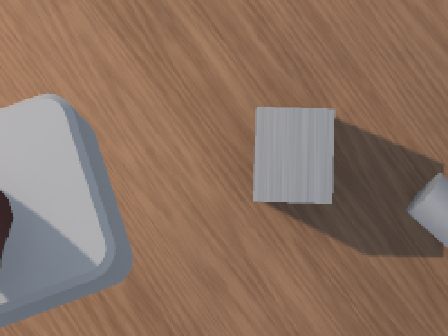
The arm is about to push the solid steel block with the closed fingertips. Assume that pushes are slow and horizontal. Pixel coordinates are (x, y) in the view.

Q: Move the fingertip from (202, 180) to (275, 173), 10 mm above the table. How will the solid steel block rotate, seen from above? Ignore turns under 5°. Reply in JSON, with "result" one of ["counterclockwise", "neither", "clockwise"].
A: {"result": "counterclockwise"}
